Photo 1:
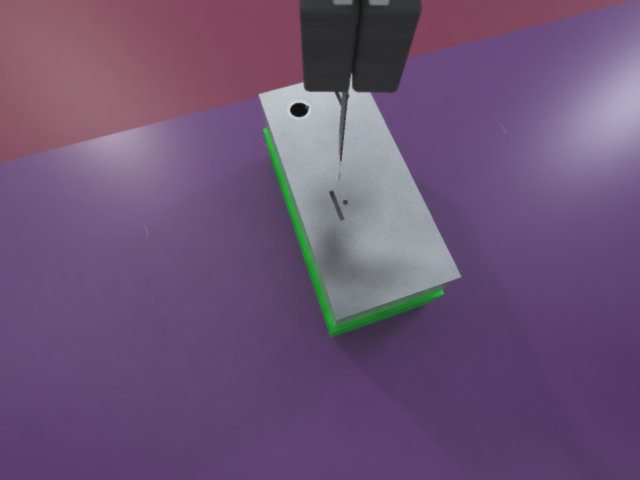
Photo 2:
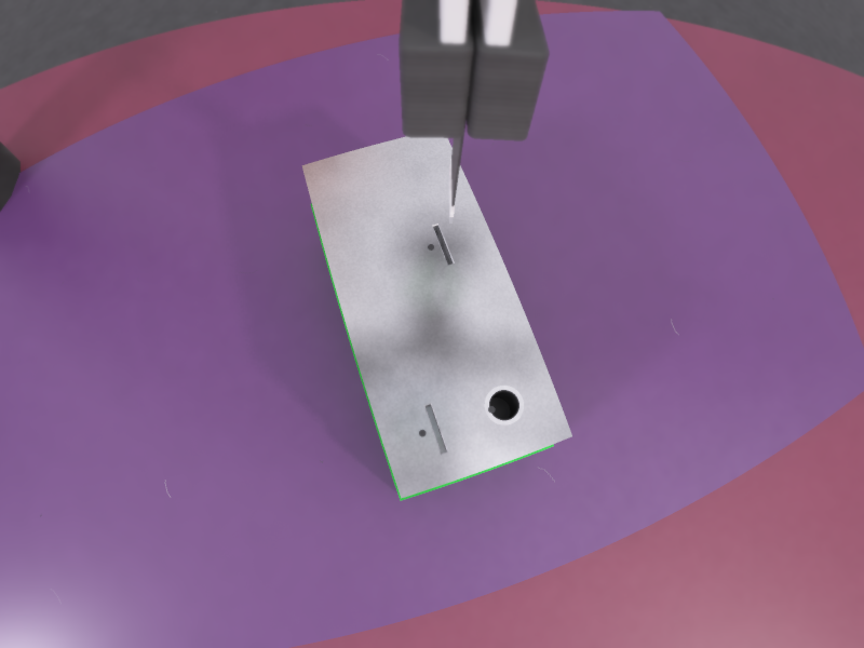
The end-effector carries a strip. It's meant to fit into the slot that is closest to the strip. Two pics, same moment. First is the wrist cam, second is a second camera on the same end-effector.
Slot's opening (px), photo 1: [336, 205]
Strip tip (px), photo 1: [338, 165]
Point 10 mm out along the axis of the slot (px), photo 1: [337, 193]
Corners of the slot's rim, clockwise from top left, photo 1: [329, 191], [332, 190], [344, 219], [340, 220]
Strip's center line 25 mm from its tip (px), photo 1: [343, 108]
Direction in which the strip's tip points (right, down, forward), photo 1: [-0.01, 0.45, 0.89]
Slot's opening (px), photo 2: [443, 244]
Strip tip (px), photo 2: [450, 199]
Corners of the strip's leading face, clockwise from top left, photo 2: [448, 177], [451, 177], [452, 223], [449, 223]
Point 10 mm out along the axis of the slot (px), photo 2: [444, 228]
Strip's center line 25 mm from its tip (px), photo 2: [456, 148]
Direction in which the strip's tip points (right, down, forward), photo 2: [0.00, 0.18, 0.98]
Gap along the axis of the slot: 28 mm
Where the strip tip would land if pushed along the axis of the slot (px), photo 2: [444, 248]
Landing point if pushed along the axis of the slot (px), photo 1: [335, 201]
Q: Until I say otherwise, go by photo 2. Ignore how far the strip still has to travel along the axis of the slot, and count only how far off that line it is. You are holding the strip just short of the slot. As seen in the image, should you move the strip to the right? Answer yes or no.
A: No
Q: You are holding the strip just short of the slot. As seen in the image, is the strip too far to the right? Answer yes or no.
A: Yes
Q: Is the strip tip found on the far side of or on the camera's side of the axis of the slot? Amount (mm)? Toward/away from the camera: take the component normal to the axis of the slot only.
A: Camera's side, 1 mm
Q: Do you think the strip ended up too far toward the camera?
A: Yes
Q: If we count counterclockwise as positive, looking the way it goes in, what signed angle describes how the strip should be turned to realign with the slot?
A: 19°
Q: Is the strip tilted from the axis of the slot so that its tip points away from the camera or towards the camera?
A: Away
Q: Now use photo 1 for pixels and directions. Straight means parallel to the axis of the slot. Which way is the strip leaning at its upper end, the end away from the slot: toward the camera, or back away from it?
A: Back away from it
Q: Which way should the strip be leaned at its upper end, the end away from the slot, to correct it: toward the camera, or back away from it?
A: Toward the camera
